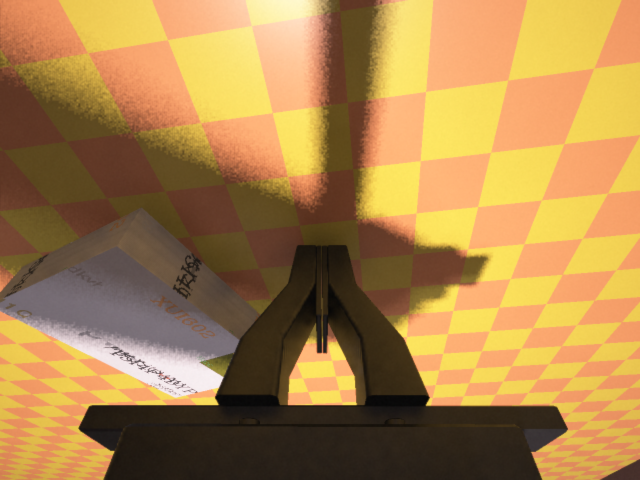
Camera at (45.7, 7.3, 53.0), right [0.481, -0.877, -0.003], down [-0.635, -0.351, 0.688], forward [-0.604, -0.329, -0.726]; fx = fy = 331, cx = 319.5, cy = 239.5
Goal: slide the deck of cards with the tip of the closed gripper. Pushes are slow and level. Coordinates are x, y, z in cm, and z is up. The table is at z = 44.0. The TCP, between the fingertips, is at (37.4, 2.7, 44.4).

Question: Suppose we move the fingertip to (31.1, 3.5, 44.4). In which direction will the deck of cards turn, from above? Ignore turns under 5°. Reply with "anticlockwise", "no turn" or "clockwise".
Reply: clockwise

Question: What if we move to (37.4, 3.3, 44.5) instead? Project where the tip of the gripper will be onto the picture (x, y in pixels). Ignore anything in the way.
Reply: (308, 262)

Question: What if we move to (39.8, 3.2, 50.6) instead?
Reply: (357, 417)

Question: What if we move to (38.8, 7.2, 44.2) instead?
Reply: (217, 187)

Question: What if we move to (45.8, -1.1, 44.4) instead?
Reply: (594, 128)

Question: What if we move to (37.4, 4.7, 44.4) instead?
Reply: (273, 248)
